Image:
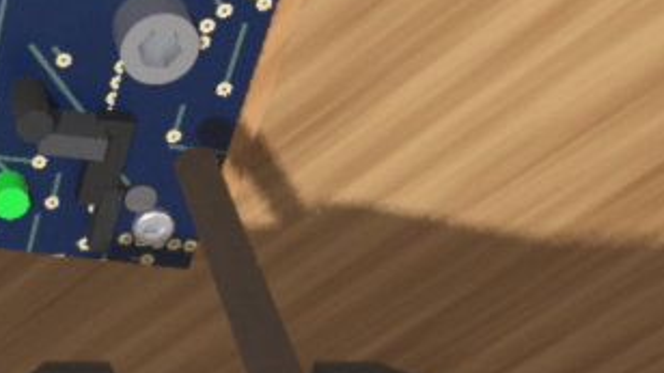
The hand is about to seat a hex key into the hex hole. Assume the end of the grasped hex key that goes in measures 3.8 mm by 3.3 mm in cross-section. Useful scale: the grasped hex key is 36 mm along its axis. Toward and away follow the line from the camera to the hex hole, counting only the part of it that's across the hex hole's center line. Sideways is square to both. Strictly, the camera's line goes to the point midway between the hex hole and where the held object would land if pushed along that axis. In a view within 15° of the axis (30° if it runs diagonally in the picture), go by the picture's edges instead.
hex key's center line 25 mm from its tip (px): (270, 360)
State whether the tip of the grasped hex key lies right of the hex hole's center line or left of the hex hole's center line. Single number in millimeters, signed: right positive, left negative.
-1
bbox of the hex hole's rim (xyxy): [138, 30, 181, 68]
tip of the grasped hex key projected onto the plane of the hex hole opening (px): (155, 52)
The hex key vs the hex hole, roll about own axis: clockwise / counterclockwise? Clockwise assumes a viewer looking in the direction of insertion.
counterclockwise
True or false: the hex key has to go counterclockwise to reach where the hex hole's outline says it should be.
False.
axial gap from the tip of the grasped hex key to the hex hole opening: 21 mm
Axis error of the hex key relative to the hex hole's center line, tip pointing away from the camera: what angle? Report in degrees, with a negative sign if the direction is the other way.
-3
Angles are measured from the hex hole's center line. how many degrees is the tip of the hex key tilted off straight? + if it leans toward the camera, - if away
+3°
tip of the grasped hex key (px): (195, 162)
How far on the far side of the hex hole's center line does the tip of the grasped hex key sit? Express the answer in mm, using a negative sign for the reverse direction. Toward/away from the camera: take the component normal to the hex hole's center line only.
0
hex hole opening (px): (159, 49)
